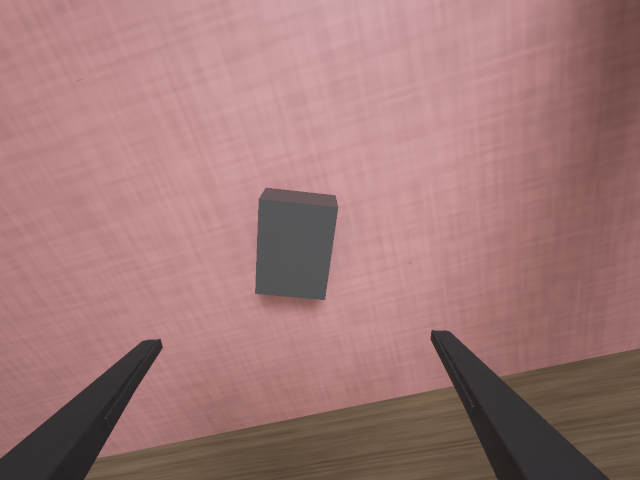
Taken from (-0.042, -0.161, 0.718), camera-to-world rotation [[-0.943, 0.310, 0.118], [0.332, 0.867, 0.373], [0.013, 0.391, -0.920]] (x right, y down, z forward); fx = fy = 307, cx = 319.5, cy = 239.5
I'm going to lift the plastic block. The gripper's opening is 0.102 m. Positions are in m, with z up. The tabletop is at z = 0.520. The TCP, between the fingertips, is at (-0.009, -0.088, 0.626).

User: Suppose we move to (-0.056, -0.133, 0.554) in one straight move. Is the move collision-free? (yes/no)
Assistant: yes

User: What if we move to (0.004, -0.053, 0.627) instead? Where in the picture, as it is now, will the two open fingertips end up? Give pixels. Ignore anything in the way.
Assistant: (177, 415) and (418, 407)

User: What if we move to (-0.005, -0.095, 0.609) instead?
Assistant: (163, 305) and (405, 297)

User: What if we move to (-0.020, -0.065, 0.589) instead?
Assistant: (239, 320) and (437, 314)

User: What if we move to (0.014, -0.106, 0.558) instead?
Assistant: (164, 247) and (344, 241)

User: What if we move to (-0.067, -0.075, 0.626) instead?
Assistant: (317, 326) and (590, 317)

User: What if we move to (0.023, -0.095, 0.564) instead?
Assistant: (156, 273) and (336, 267)
